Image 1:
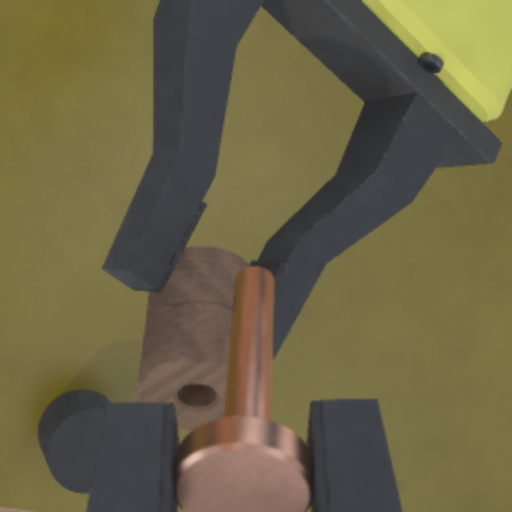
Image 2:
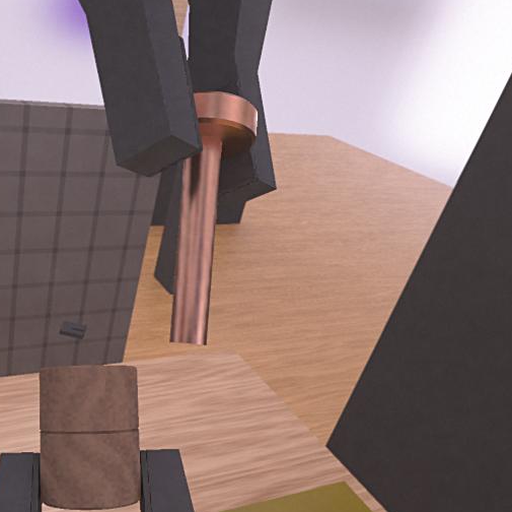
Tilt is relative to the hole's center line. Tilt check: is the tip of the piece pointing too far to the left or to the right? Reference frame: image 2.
left
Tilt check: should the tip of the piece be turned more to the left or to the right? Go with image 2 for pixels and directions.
right
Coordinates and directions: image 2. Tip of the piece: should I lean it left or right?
Right.
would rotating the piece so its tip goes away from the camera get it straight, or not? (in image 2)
no
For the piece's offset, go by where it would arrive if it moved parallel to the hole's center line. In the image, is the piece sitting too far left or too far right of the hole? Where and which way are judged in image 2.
Right
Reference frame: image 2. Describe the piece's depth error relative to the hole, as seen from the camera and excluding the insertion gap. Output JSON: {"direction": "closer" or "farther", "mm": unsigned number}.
{"direction": "closer", "mm": 24.4}
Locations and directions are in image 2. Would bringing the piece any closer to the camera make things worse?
Yes
